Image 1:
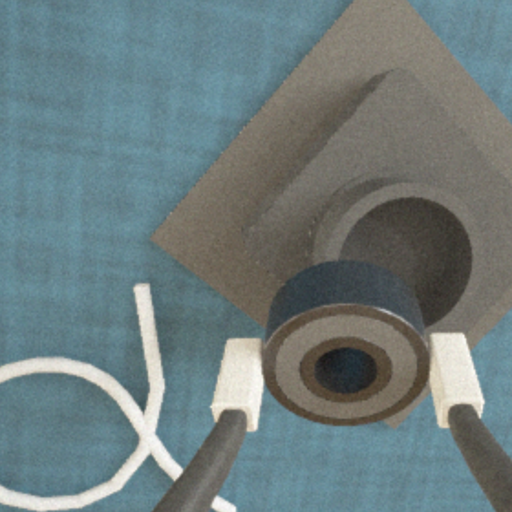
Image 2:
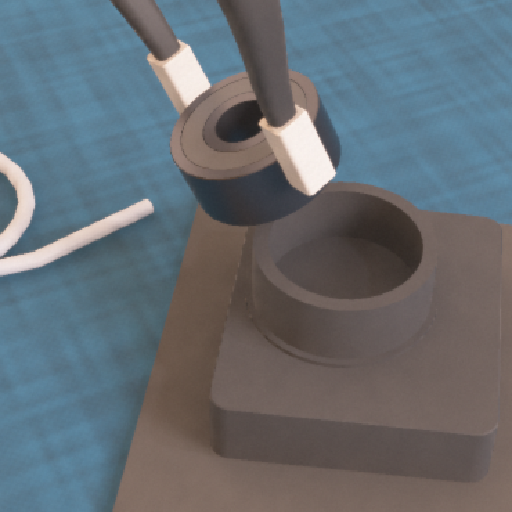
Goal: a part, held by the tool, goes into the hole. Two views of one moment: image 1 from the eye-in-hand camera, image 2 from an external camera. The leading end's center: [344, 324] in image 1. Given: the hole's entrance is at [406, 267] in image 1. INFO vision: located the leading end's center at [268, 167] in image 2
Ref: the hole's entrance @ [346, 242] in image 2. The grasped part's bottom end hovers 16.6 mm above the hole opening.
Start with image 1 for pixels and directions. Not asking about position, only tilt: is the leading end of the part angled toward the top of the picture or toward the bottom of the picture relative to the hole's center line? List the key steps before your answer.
Leading end at [344, 324]
10 mm back along its center line: [345, 348]
If it were straight, that would be at [352, 337]
The difference has a component of 11.4 px toward the bottom of the picture
At about 3.49 px/mm, that's 11.4 / 3.49 = 3.3 mm
Its rear end leans asin(3.3 / 10) = 19° that way, so its leading end points toward the top of the picture
Answer: up

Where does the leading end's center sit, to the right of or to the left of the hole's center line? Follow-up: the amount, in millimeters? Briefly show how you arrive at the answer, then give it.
Leading end at [344, 324], hole at [406, 267]
Gap along the axis ≈ 16.6 mm
Pushed straight in, it lands at [333, 305]
Its miss has a component of 72.5 px to the left
Scale that way ≈ 3.12 px/mm
Offset = 72.5 / 3.12 = 23.2 mm
Answer: left, 23.2 mm

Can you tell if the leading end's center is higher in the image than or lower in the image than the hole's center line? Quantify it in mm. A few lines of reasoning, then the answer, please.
Leading end at [344, 324], hole at [406, 267]
Gap along the axis ≈ 16.6 mm
Pushed straight in, it lands at [333, 305]
Its miss has a component of 33.6 px toward the bottom of the picture
Scale that way ≈ 3.08 px/mm
Offset = 33.6 / 3.08 = 10.9 mm
Answer: lower, 10.9 mm
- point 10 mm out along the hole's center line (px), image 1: [417, 276]
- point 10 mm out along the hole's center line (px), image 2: [348, 217]
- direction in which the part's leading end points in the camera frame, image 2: [0.27, 0.67, 0.69]
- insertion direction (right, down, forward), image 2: [-0.10, 0.75, 0.65]
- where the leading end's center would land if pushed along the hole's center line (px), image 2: [267, 211]
